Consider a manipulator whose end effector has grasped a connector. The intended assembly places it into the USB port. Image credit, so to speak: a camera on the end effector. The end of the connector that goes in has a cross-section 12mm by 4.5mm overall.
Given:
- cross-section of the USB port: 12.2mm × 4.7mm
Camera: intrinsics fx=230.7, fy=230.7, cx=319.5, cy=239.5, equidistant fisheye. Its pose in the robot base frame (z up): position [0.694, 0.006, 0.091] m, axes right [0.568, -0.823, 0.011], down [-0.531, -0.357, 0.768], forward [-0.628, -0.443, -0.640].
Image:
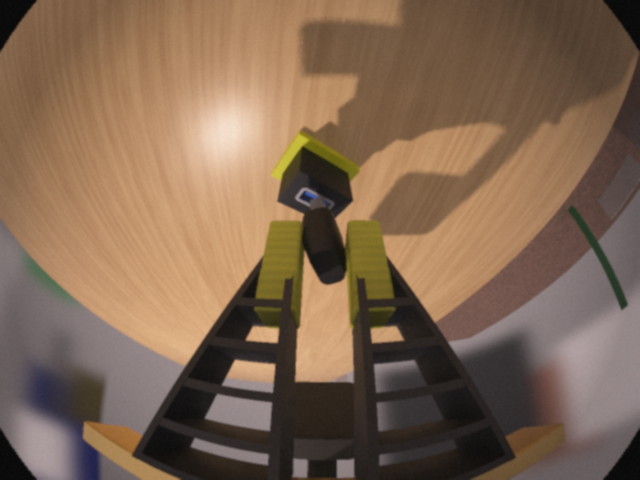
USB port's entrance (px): (315, 200)
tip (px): (321, 211)
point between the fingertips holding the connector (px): (324, 235)
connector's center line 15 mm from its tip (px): (324, 235)
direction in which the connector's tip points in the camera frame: [-0.05, -0.62, 0.78]
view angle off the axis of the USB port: 41°
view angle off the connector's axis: 31°
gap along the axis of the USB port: 4.3 mm
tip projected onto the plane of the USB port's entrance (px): (321, 203)
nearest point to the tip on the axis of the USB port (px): (315, 208)
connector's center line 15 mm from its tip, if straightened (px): (321, 242)
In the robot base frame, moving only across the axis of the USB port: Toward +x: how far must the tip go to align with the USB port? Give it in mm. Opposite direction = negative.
-0.2
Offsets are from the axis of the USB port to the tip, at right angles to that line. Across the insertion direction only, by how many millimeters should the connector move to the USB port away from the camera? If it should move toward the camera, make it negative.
-1.3 mm
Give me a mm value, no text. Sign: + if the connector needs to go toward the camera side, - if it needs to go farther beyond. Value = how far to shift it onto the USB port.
1.3
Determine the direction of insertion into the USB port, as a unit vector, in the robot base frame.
[0.00, 0.00, -1.00]
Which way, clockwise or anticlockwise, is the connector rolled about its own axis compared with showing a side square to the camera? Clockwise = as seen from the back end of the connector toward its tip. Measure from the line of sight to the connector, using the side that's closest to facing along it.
anticlockwise
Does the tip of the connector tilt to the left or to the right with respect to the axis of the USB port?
left
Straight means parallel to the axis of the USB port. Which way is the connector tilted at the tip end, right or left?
Left
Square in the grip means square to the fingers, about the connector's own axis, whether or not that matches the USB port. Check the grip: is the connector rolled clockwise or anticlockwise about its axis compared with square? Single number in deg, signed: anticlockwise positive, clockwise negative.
19
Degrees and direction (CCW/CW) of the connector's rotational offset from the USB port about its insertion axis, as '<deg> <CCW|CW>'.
36 CW
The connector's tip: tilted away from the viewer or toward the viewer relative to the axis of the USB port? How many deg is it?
12° away
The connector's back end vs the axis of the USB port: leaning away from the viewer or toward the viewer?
toward
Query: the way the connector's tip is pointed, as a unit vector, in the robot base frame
[-0.19, -0.08, -0.98]
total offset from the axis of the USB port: 2.6 mm
